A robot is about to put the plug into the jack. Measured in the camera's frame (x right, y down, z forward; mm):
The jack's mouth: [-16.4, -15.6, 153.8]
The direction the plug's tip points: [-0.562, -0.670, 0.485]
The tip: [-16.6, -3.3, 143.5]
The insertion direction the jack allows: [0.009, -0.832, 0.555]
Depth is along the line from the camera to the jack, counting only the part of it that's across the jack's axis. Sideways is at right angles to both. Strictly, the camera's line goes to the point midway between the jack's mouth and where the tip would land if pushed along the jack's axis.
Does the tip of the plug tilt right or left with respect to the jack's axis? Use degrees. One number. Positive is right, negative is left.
-34

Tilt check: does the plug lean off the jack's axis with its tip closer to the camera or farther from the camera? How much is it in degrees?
8° farther

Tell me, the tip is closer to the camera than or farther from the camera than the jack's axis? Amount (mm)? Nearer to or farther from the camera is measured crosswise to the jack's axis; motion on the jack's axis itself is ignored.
2 mm closer
